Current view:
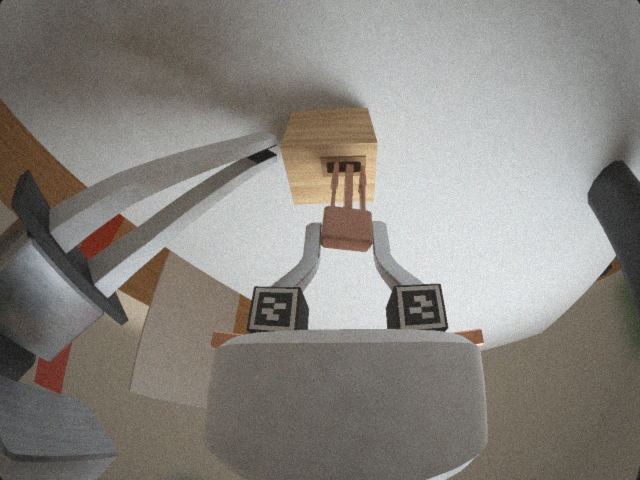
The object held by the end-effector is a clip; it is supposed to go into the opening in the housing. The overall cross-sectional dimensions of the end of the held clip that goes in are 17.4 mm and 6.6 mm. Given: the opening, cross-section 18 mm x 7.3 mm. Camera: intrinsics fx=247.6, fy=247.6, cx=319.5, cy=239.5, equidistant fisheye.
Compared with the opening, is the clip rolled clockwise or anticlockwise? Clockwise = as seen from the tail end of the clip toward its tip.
Clockwise

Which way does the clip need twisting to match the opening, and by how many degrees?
Counterclockwise, 9°

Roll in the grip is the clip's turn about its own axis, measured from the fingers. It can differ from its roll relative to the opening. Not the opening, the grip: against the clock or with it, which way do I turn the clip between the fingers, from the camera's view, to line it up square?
against

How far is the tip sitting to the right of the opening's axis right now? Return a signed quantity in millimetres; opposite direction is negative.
2.8

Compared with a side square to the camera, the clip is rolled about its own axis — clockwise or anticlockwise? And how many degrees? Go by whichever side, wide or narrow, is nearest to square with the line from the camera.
Clockwise, 7°

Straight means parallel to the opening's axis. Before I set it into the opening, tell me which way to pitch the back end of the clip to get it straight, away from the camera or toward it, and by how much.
Toward the camera by 5°

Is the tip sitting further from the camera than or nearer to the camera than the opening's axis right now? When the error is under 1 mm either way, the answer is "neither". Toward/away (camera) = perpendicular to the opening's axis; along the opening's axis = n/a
neither

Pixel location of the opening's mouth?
[343, 167]

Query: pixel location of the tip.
[349, 168]

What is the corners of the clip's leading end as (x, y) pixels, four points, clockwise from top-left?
[334, 161], [364, 165], [362, 174], [333, 171]

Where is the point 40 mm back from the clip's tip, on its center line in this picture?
[346, 231]

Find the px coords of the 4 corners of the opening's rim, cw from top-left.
[326, 162], [360, 161], [360, 172], [327, 173]

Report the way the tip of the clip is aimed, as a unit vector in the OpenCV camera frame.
[0.10, -0.85, 0.51]

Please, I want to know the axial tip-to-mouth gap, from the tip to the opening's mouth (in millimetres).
1.2 mm

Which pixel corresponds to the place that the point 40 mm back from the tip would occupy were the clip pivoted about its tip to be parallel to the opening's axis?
[352, 226]

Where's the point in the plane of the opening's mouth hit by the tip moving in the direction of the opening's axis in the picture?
[349, 166]

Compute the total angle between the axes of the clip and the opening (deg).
6°
